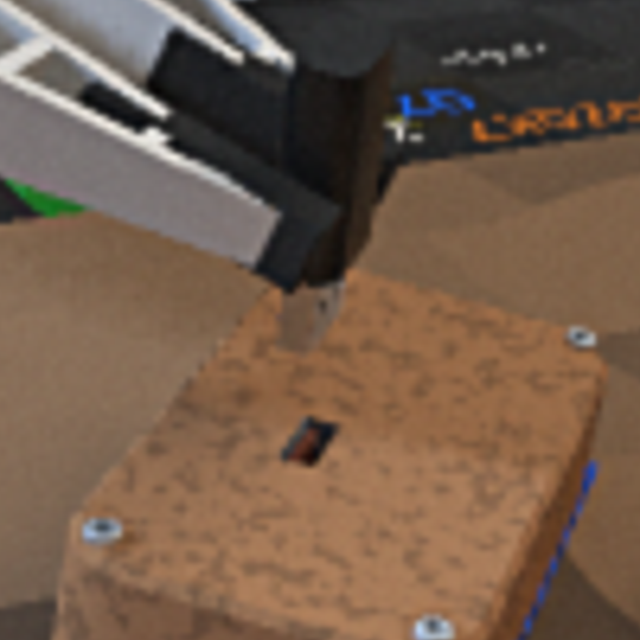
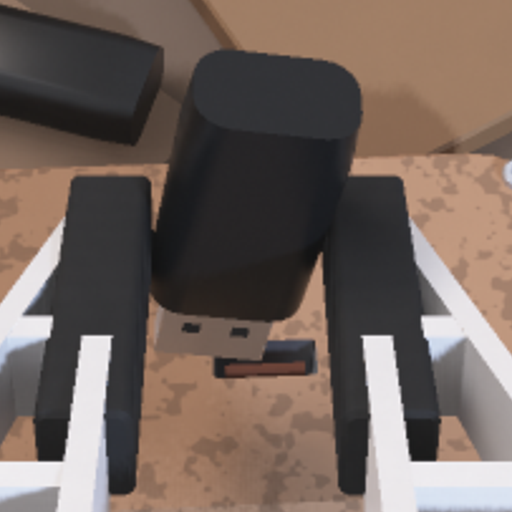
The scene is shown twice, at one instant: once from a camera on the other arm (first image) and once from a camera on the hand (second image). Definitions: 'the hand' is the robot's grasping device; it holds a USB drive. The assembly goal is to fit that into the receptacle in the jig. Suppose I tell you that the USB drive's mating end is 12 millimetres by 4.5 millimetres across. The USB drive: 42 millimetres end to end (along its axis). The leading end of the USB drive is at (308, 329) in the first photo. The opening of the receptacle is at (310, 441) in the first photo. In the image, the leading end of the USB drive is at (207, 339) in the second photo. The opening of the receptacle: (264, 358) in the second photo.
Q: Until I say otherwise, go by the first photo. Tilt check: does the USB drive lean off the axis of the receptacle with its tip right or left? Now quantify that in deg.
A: right, 2°

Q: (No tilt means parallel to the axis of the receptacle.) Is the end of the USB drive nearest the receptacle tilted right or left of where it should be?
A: right

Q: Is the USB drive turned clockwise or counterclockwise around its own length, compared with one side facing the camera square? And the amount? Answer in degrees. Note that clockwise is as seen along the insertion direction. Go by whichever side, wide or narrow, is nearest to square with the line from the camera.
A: Can't tell exactly from this view: probably between 36° clockwise and 3° clockwise. I'd look again from closer, or from another side.
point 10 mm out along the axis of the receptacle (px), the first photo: (322, 372)

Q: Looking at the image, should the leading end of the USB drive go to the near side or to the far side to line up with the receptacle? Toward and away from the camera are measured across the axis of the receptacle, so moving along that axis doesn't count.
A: near side

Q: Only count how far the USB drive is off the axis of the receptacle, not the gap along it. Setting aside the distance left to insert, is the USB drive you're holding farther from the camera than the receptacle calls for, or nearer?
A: Farther

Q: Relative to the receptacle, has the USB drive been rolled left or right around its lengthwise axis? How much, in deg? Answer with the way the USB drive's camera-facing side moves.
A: left, 3°

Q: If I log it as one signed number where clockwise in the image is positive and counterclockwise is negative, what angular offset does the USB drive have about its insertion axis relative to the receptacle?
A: 3°
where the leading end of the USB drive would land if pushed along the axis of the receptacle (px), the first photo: (294, 410)
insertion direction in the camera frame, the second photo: [0.00, 0.65, 0.76]
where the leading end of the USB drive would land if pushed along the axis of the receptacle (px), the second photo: (209, 393)
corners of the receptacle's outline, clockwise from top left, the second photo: (212, 342), (315, 338), (318, 374), (213, 378)
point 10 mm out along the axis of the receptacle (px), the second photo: (266, 313)
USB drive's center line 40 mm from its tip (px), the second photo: (273, 110)

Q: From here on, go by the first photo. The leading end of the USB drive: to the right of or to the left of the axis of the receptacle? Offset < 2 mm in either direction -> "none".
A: left

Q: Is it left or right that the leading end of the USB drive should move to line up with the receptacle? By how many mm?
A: right, 2.7 mm
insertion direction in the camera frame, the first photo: [-0.18, 0.93, 0.33]
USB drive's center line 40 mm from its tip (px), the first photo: (342, 61)

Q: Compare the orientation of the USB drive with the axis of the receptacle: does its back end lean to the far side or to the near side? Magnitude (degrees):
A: near side, 9°
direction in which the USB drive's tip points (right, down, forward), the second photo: [-0.16, 0.65, 0.74]

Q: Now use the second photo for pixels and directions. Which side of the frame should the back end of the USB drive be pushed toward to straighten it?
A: Left
